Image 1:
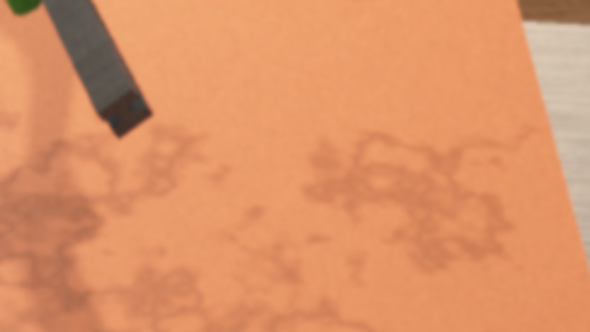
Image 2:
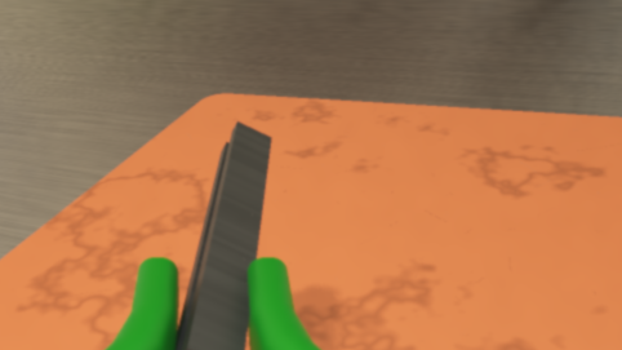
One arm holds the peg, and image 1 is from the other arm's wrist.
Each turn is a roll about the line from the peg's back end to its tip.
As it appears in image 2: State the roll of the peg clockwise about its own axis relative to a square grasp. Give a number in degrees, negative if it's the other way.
25
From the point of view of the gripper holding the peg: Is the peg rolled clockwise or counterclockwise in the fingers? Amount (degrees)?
Clockwise, 25 degrees
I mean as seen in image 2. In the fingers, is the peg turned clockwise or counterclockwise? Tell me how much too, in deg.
Clockwise, 25 degrees
